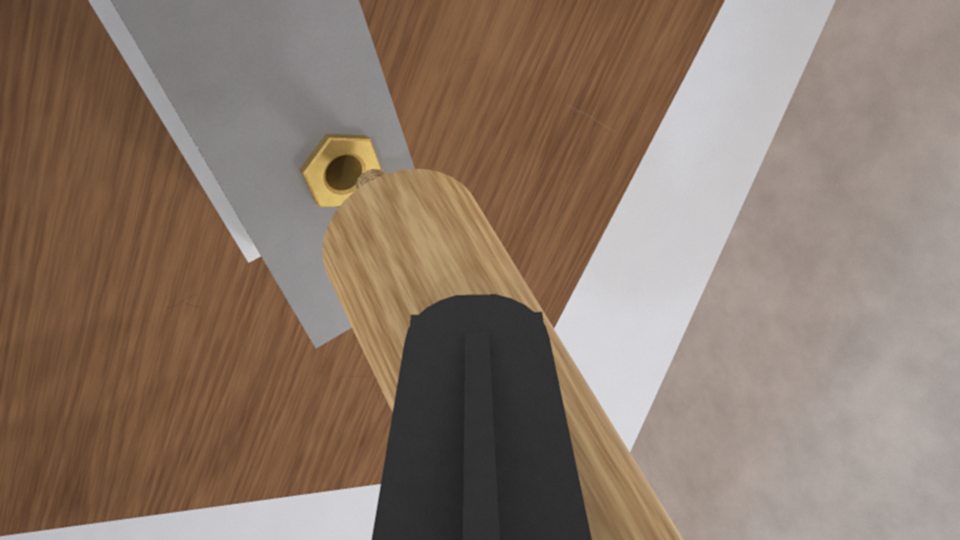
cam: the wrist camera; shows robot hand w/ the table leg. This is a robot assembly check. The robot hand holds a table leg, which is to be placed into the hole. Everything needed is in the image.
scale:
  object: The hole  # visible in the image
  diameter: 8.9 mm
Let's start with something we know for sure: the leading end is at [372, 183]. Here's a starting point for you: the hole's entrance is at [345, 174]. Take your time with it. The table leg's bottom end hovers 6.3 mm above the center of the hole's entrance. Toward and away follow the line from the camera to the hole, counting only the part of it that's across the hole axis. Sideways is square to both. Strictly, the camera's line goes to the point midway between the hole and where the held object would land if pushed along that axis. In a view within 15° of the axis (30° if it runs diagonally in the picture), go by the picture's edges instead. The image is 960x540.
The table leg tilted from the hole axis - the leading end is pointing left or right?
Right

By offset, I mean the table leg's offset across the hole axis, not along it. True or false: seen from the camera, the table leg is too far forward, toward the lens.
False

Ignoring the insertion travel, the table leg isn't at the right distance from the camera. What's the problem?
It's too far from the camera.

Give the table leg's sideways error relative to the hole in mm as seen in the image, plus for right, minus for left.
+3 mm

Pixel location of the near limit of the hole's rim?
[333, 161]

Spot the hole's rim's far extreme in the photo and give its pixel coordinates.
[356, 186]

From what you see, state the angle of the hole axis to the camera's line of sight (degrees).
34°

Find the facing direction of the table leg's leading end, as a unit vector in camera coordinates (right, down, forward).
[-0.37, -0.57, 0.73]

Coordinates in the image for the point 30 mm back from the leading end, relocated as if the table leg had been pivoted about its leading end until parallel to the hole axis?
[437, 251]

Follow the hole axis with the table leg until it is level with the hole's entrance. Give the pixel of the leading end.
[361, 171]
